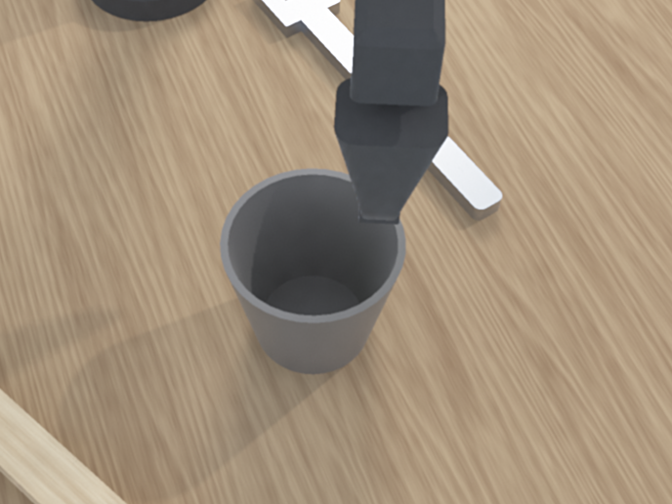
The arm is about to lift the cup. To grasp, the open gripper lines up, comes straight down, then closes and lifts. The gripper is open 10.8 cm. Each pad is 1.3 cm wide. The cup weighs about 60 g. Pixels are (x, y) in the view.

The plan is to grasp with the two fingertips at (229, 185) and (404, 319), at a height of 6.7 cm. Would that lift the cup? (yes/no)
yes
